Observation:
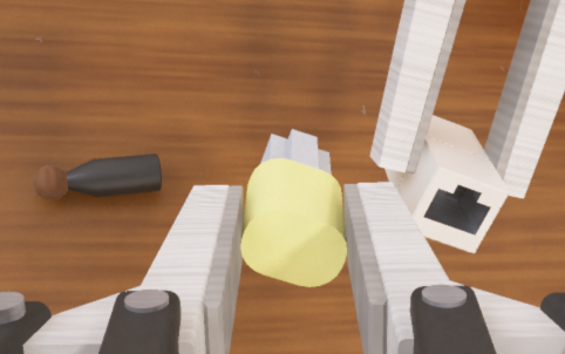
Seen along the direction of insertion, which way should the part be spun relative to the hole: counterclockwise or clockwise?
It should be spun clockwise.
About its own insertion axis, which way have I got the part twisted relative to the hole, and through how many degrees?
Counterclockwise, through 3 degrees.
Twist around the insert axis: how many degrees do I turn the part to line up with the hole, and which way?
3°, clockwise
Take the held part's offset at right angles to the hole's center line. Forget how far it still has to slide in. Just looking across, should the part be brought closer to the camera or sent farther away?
farther away
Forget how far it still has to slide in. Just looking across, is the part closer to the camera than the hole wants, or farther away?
closer
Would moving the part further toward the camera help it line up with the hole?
No
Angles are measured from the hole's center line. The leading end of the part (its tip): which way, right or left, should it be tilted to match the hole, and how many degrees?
Left, 2°
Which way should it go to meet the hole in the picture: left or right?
Right
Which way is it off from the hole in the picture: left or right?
Left
